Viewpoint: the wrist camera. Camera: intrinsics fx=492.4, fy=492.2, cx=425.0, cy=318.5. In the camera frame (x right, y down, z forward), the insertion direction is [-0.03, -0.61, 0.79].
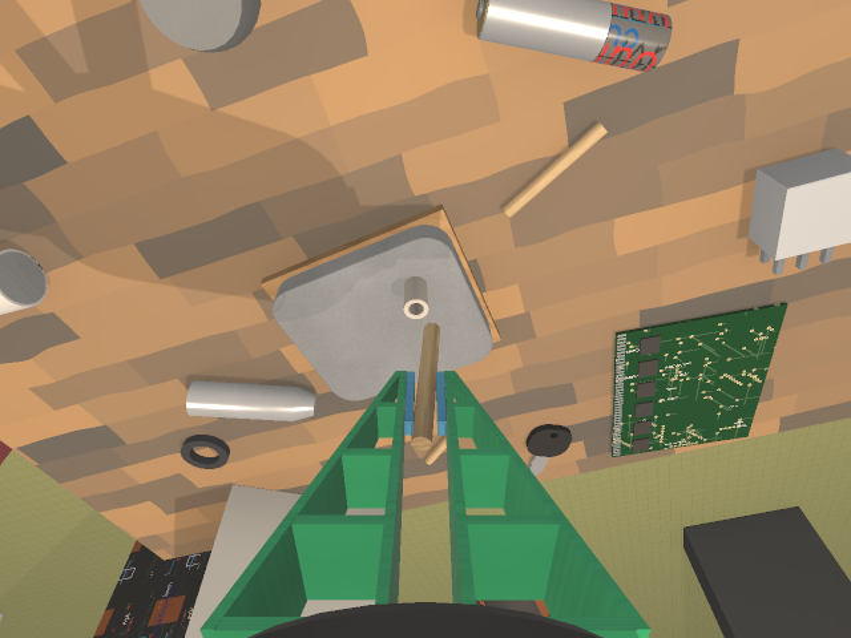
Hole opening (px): (416, 309)
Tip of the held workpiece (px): (432, 329)
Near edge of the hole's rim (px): (415, 303)
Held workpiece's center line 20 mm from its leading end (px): (427, 379)
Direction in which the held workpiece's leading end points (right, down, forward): [0.07, -0.61, 0.79]
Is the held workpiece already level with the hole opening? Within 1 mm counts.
No
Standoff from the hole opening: 24 mm
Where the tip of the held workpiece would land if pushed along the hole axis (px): (428, 281)
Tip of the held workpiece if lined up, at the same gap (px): (417, 358)
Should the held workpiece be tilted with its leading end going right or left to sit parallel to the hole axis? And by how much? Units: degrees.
6° left
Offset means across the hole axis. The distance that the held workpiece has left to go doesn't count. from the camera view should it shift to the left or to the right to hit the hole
to the left
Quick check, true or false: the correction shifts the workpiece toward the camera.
False
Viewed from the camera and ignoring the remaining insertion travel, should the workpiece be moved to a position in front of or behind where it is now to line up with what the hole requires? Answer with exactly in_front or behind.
behind
